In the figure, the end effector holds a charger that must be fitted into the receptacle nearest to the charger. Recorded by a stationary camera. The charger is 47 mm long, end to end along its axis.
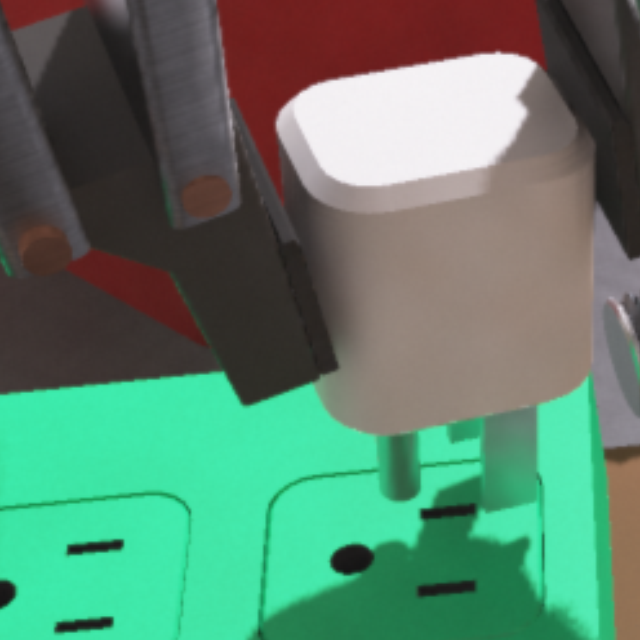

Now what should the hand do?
Tilt the charger's tail end 8 degrees left, pivoting on its lower end. Roll it 19 degrees clockwise, as seen from its tail end. Move the charger 7.1 mm left and 5.8 mm towards the camera. Then push it straight in.
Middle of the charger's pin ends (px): (449, 480)
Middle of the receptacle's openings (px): (402, 554)
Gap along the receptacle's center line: 4.3 mm
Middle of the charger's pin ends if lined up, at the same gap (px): (396, 526)
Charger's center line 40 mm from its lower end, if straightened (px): (385, 186)
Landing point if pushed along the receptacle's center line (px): (455, 507)
